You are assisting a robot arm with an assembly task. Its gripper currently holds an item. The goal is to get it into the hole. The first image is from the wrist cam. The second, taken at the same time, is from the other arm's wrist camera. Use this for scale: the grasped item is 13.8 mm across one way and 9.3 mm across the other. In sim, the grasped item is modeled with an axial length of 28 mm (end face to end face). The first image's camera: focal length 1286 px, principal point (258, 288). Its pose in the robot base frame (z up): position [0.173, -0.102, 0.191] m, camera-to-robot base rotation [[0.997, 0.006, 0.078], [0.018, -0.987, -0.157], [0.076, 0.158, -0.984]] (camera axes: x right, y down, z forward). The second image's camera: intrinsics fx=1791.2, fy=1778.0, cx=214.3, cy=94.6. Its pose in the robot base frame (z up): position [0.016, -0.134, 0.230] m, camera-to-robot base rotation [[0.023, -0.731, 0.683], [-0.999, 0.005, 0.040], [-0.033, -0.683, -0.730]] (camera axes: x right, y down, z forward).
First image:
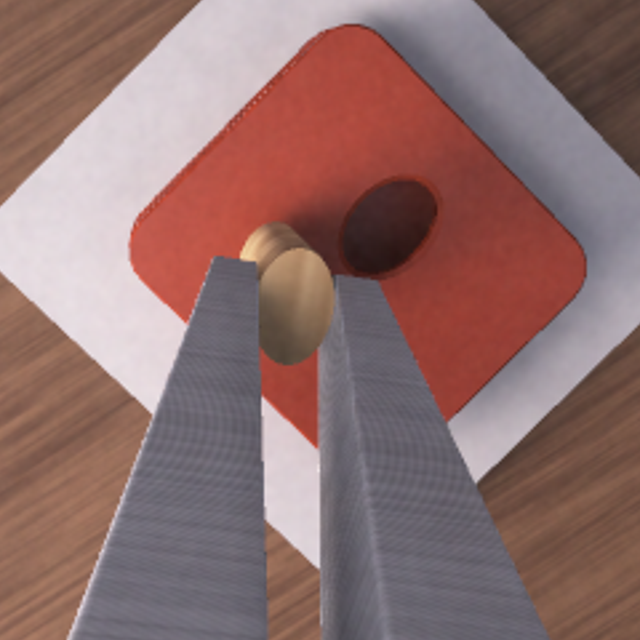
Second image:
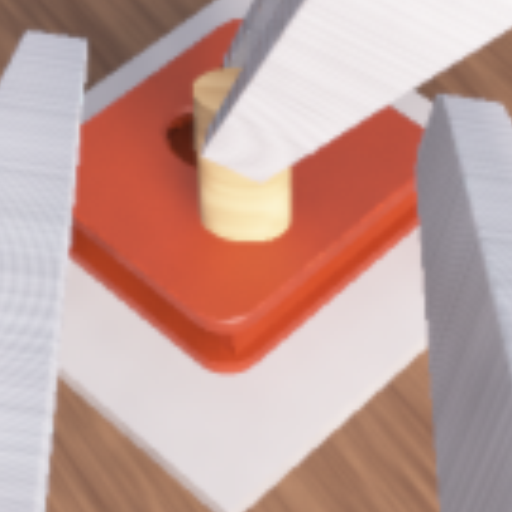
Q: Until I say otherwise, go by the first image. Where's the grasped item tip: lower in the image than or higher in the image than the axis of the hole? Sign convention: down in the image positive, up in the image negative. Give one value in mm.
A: +6
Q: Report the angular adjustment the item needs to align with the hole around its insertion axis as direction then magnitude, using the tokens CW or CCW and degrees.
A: CW 35.4
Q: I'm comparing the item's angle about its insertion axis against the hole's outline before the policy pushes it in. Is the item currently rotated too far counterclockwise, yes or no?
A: Yes.
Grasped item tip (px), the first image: (271, 271)
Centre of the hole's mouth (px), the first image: (390, 227)
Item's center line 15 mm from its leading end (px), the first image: (282, 288)
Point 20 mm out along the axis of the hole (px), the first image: (420, 246)
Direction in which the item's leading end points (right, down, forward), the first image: [-0.08, -0.16, 0.98]
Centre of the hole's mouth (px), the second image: (207, 138)
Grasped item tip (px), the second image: (244, 217)
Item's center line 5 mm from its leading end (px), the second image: (244, 196)
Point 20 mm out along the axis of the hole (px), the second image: (202, 51)
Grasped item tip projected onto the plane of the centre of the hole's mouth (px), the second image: (244, 218)
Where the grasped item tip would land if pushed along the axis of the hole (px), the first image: (270, 271)
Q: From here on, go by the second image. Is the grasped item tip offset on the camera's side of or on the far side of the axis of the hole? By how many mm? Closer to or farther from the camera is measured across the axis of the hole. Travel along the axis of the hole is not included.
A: 17 mm to the camera's side
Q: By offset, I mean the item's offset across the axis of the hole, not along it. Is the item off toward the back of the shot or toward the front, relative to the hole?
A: Toward the front
